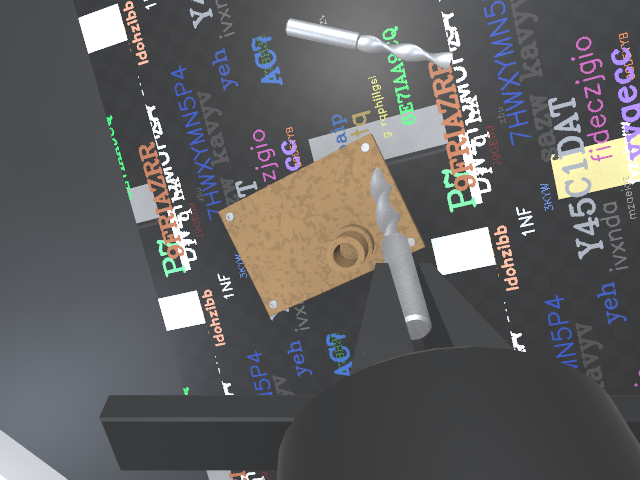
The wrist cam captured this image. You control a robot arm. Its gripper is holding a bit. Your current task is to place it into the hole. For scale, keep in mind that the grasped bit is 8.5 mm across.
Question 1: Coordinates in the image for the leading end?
(378, 177)
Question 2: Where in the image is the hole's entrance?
(345, 255)
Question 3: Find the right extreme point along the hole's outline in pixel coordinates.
(357, 256)
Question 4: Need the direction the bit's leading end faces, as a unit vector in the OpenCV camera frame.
[0.00, -0.55, 0.84]
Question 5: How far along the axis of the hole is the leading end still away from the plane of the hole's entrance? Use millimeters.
Hard to tell when looking along the axis: about 0 to 18 mm. A side view would settle it.
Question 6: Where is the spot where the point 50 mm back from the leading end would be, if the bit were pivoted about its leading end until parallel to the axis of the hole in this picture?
(369, 178)
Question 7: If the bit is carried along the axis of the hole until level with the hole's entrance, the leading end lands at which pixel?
(380, 176)
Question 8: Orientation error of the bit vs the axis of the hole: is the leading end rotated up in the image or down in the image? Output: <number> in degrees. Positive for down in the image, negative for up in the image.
-25
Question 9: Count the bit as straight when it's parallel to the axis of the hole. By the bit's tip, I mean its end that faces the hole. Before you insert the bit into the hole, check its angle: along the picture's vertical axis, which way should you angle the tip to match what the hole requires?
Down
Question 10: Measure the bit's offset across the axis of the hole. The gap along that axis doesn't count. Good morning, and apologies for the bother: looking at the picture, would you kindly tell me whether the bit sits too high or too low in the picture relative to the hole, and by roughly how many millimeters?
Too high, by 35.0 mm
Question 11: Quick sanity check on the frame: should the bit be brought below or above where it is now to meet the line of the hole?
Below
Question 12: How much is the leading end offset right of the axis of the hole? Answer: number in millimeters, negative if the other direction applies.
15.1
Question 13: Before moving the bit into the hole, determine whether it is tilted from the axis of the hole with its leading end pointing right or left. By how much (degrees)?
Left, 9°
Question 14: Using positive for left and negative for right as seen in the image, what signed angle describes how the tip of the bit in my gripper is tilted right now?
9°
